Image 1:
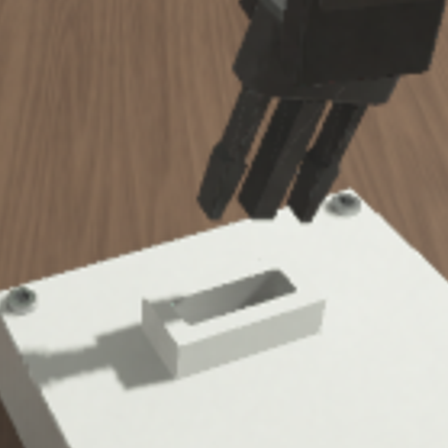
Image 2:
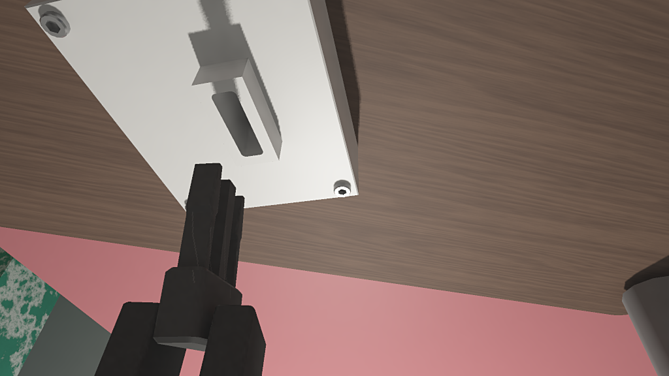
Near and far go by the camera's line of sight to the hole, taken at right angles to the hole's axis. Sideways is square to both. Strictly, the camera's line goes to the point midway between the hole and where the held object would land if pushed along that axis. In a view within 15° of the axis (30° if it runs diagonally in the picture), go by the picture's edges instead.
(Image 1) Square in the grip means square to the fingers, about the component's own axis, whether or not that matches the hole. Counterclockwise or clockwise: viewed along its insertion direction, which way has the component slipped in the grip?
It has slipped counterclockwise in the grip.
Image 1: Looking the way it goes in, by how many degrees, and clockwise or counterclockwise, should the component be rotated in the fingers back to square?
It should be rotated 5° clockwise back to square.
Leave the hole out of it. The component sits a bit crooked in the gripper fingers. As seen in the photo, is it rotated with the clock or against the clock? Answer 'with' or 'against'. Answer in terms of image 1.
against
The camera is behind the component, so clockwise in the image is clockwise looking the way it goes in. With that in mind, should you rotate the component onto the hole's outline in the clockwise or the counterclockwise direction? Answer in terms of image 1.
Rotate it in the counterclockwise direction.
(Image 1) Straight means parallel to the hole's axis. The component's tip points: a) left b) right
a
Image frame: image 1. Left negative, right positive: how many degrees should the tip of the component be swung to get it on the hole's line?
13°
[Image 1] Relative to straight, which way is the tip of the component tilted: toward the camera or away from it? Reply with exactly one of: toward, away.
toward
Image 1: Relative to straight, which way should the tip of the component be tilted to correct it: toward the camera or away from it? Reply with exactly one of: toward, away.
away
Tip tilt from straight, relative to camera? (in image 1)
8° toward the camera.
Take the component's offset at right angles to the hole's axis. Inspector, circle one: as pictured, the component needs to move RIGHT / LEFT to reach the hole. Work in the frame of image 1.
Left
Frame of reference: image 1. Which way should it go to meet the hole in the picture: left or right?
Left
